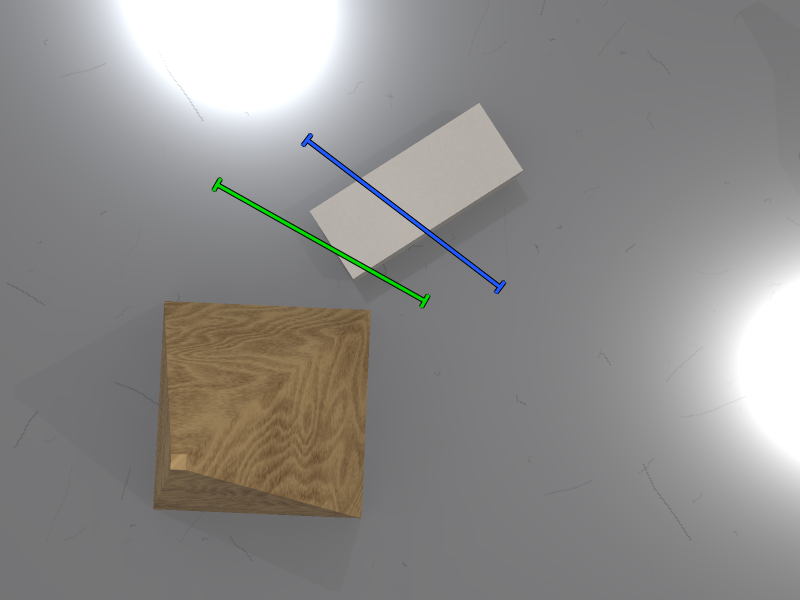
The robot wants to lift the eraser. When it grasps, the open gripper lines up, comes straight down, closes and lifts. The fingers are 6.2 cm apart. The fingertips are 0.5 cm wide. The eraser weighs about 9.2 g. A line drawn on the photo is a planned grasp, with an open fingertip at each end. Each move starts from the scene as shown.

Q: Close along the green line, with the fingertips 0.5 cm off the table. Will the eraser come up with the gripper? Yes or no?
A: No

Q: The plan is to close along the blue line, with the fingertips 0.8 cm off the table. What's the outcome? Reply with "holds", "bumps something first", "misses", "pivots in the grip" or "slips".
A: holds
